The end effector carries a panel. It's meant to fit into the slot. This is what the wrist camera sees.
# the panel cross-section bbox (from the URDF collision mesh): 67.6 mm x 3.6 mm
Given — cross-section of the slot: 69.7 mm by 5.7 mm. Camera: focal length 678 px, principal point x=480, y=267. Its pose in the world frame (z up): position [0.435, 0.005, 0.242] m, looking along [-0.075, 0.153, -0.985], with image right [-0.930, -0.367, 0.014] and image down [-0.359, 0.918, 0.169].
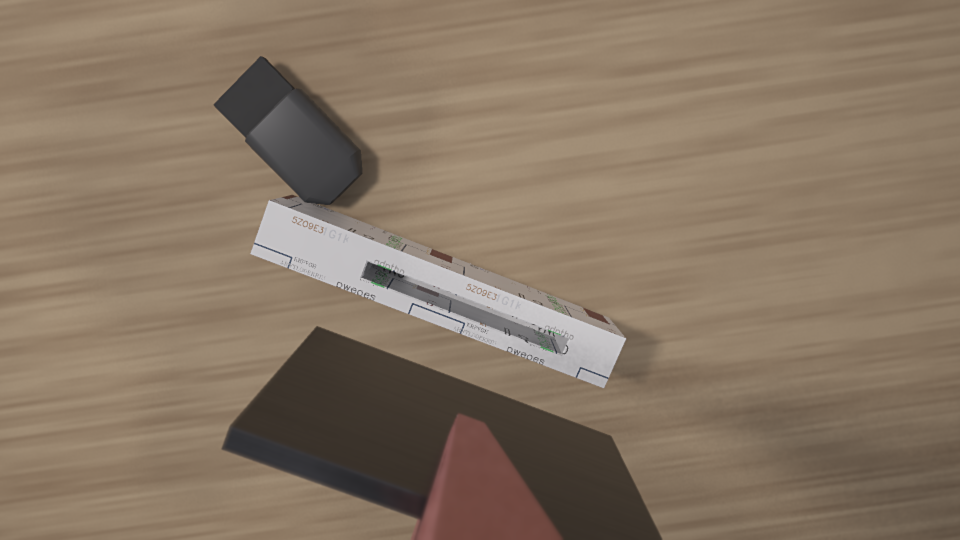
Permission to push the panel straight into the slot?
Yes. It's lined up and straight, so slide it straight in.

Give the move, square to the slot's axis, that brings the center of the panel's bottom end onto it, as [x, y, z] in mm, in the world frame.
[-0.1, 0.0, 0.0]

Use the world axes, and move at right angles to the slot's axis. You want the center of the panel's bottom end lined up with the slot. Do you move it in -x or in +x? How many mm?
0 mm

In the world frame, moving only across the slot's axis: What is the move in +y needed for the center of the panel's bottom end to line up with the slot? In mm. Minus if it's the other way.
0

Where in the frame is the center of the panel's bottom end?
x=463, y=388

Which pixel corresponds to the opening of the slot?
x=466, y=308

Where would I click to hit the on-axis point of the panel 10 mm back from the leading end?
x=463, y=406

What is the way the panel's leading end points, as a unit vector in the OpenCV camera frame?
[-0.02, -0.17, 0.99]

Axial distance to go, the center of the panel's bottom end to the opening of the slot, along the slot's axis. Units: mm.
Hard to tell when looking along the axis: probably 67 to 90 mm. A look from the side would help.

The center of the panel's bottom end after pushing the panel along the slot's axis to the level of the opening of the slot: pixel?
x=466, y=308
